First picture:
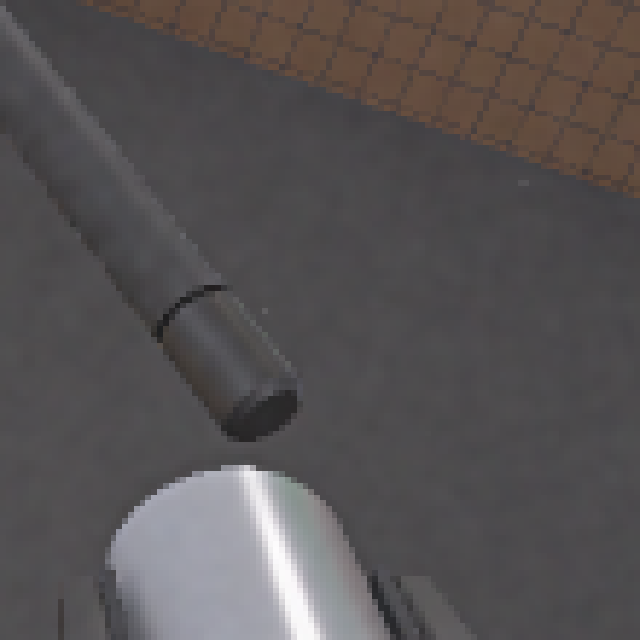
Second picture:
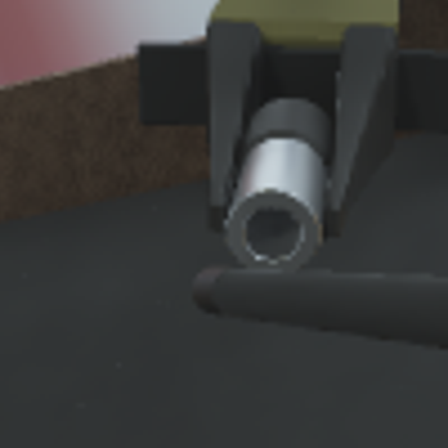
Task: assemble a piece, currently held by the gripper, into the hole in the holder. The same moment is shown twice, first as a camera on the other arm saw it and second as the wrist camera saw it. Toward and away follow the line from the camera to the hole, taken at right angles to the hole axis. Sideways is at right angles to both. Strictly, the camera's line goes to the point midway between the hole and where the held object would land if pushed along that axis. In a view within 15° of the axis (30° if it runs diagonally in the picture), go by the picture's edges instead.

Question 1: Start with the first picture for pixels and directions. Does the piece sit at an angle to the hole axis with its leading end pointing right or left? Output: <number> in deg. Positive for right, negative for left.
14
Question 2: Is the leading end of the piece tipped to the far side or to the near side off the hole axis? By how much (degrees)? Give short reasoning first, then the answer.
Leading end at (269, 416)
50 mm back along its center line: (27, 100)
If it were straight, that would be at (189, 229)
The difference has a component of 204.5 px to the near side
At about 8.14 px/mm, that's 204.5 / 8.14 = 25.1 mm
Its rear end leans asin(25.1 / 50) = 30° that way, so its leading end points to the far side
Final answer: Far side, 30 degrees
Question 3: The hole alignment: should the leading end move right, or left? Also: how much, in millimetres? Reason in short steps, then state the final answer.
Leading end at (269, 416), hole at (225, 573)
Gap along the axis ≈ 28.0 mm
Pushed straight in, it lands at (336, 573)
Its miss has a component of 104.7 px right
Scale that way ≈ 12.64 px/mm
Offset = 104.7 / 12.64 = 8.3 mm
Final answer: Left, 8.3 mm
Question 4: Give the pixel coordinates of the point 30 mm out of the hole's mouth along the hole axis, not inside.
(172, 406)
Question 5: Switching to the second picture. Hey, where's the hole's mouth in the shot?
(272, 234)
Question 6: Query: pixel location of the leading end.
(212, 290)
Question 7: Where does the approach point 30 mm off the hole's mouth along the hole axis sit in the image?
(260, 296)
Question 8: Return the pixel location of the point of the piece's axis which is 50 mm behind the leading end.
(315, 300)
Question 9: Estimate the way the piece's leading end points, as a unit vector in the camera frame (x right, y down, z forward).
[-0.41, 0.02, 0.91]
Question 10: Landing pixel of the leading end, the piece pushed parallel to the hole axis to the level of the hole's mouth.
(229, 232)
